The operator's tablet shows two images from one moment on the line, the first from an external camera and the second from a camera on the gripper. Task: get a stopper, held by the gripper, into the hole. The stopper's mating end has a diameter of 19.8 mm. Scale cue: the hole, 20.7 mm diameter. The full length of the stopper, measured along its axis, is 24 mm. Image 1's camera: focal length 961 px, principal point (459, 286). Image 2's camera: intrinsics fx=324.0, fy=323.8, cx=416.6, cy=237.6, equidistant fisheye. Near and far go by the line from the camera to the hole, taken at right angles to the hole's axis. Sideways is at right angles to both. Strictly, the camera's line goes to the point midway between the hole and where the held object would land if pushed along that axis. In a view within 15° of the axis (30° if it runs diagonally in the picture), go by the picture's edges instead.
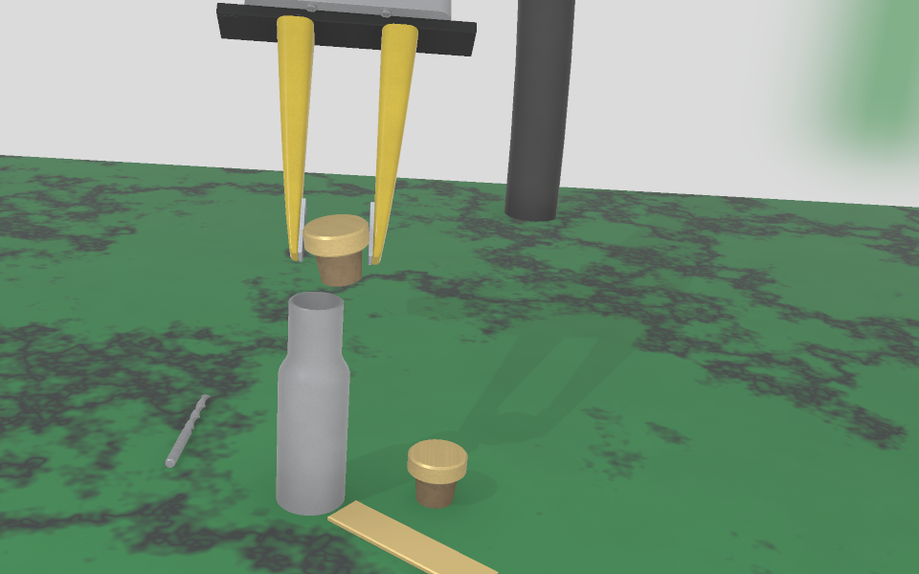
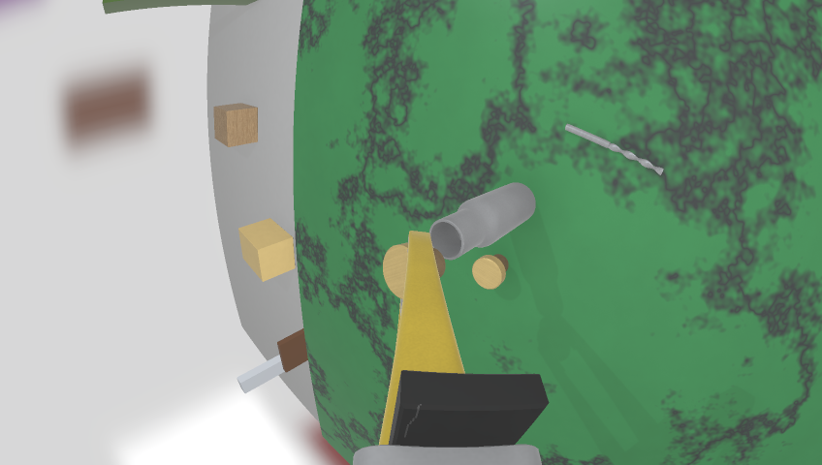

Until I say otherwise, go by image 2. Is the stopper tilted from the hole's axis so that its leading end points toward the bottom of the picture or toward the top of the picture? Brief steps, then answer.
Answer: Leading end at (432, 263)
20 mm back along its center line: (406, 271)
If it were straight, that would be at (408, 277)
The difference has a component of 6.2 px toward the top of the picture
At about 2.02 px/mm, that's 6.2 / 2.02 = 3.1 mm
Its tail end leans asin(3.1 / 20) = 9° that way, so its leading end points toward the bottom of the picture
Answer: Down
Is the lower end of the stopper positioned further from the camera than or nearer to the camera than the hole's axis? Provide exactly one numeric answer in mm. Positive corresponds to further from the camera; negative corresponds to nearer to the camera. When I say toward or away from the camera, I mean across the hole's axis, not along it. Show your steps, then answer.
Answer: Image 2: leading end at (432, 263), hole at (445, 240)
Image 1: leading end at (341, 277), hole at (316, 300)
Let g be the gap along the axis, d the offset away from image 2's camera, and s the offset downward in image 2
s ≈ 7.7 mm
In image 2 it looks 11.9 mm out along the axis: 0.66 g + 0.75 d - 0.03 s = 11.9
In image 1 it looks 10.0 mm out along the axis: 0.94 g - 0.24 d + 0.26 s = 10.0
Solving: g = 10.3 mm, d = 7.1 mm
Answer: +7.1
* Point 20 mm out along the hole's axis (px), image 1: (317, 256)
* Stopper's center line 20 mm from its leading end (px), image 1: (336, 234)
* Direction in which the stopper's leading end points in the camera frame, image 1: [0.05, 0.90, 0.42]
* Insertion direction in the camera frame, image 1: [-0.08, 0.94, 0.33]
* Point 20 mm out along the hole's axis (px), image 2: (422, 252)
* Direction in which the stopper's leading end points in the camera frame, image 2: [0.68, -0.14, 0.72]
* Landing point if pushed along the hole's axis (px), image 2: (444, 256)
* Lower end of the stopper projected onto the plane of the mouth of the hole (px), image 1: (340, 300)
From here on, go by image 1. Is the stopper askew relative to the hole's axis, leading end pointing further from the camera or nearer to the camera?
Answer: Further
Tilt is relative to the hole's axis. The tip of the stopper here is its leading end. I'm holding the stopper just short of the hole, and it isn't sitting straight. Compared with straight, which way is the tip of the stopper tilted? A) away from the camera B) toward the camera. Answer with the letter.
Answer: A
